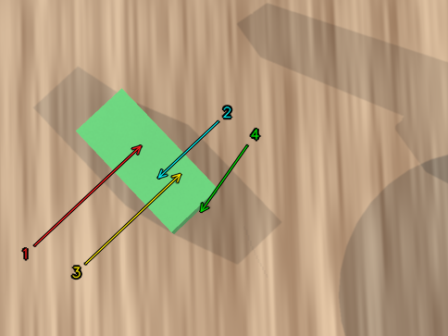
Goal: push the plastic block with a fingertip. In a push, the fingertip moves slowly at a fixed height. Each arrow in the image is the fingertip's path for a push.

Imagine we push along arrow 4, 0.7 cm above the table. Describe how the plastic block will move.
It slides, and turns clockwise by about 30° (seen from above).
